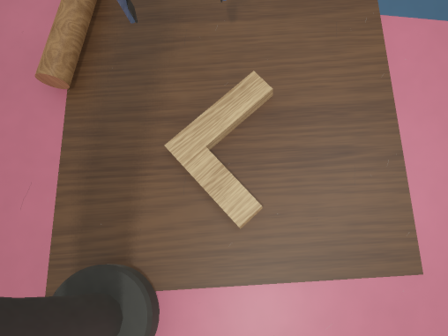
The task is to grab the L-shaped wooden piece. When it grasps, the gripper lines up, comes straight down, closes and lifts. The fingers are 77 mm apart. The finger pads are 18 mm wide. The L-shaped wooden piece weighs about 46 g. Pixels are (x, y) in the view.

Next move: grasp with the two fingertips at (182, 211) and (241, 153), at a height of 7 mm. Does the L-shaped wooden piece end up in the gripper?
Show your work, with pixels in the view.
Way in: clear.
The fingers overlap it by 8 mm from their tips.
Width at the pads: 29 mm
Once gripped, the pads press on it head-on.
Weight: about 46 g
Center of mass: (221, 145), 33 mm horizontally from the middle of where it's gripped
The pads can hold that.
Answer: Yes.
